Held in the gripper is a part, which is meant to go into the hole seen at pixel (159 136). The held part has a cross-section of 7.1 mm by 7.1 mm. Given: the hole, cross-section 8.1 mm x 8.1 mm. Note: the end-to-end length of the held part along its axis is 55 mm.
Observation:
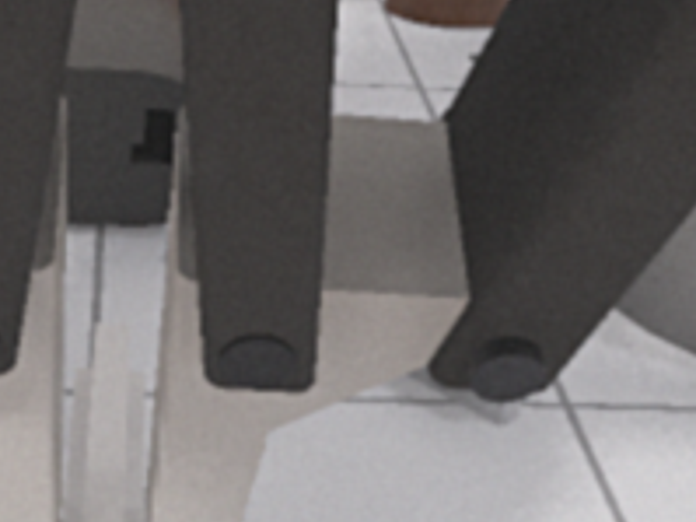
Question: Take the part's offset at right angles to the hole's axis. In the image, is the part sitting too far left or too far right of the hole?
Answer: Left
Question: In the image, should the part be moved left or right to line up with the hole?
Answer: Right
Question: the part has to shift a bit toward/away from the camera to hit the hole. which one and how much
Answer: away, 3.8 mm
